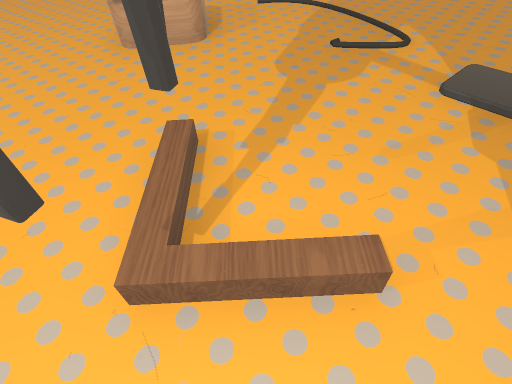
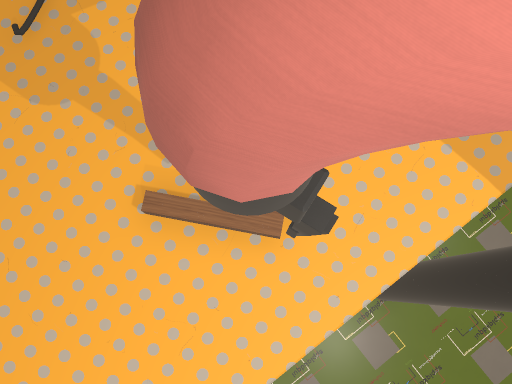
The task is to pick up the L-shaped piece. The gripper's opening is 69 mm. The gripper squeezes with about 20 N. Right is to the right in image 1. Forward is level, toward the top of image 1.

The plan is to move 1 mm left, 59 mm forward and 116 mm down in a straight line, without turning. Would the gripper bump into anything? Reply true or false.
true
